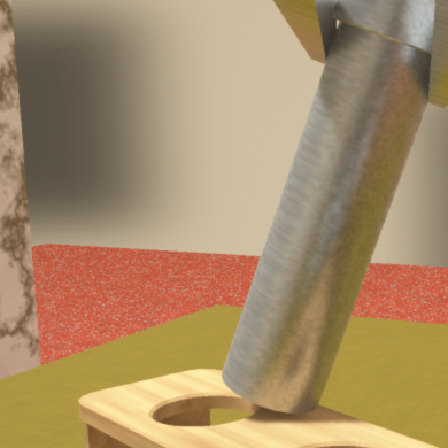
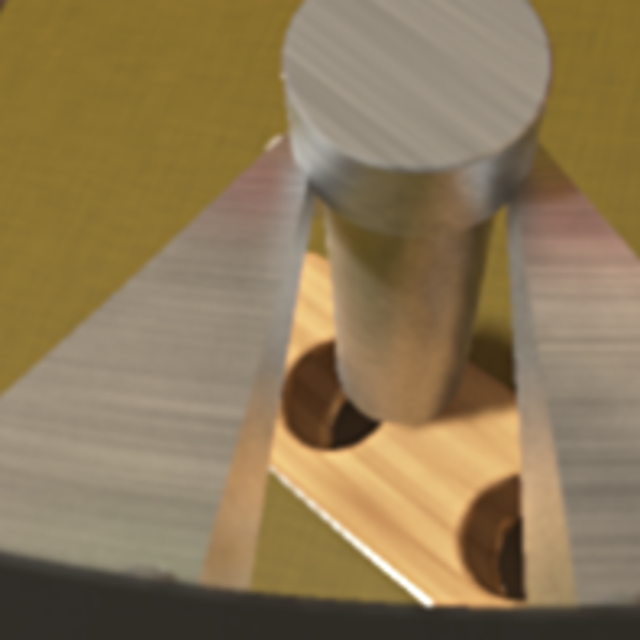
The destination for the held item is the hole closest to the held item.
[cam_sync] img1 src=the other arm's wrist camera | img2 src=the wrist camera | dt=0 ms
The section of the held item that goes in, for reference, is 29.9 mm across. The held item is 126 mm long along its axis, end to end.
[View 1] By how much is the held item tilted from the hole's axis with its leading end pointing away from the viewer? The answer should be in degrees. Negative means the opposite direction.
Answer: 7
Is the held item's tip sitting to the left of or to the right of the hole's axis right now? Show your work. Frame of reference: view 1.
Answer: Leading end at x=270, y=388, hole at x=205, y=408
Gap along the axis ≈ 5.5 mm
Pushed straight in, it lands at x=271, y=406
Its miss has a component of 66.3 px to the right
Scale that way ≈ 3.44 px/mm
Offset = 66.3 / 3.44 = 19.3 mm
Answer: right
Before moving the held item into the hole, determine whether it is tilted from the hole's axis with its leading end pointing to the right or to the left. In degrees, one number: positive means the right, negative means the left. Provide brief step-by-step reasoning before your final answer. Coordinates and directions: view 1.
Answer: Leading end at x=270, y=388
50 mm back along its center line: x=325, y=231
If it were straight, that would be at x=263, y=219
The difference has a component of 59.7 px to the right
At about 3.53 px/mm, that's 59.7 / 3.53 = 16.9 mm
Its tail end leans asin(16.9 / 50) = 20° that way, so its leading end points to the left
Answer: -20
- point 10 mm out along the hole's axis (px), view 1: x=203, y=375
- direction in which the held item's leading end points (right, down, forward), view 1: [-0.34, 0.92, 0.22]
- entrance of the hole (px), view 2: x=335, y=392
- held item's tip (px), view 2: x=401, y=365
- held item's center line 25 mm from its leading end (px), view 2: x=403, y=327
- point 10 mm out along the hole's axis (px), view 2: x=318, y=379
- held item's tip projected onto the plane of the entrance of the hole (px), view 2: x=409, y=373
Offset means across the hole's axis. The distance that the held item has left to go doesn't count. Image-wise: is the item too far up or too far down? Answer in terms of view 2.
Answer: Too far up
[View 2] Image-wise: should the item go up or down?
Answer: Down
